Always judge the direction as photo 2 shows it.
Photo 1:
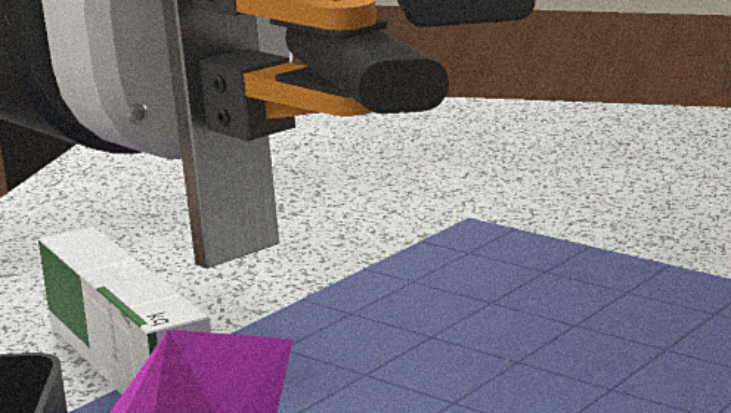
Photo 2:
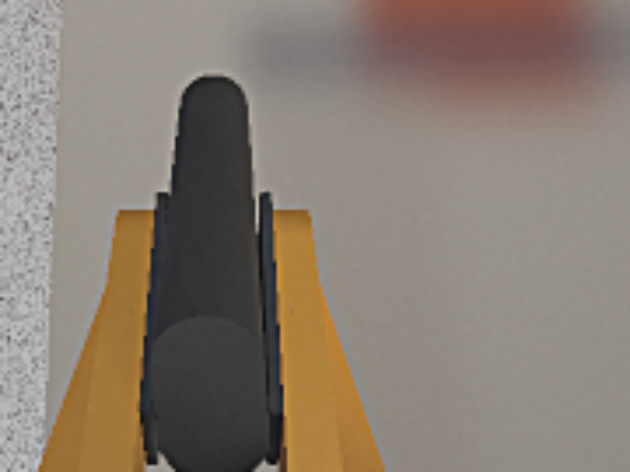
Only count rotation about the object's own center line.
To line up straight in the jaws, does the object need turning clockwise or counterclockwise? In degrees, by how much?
Clockwise, 5°
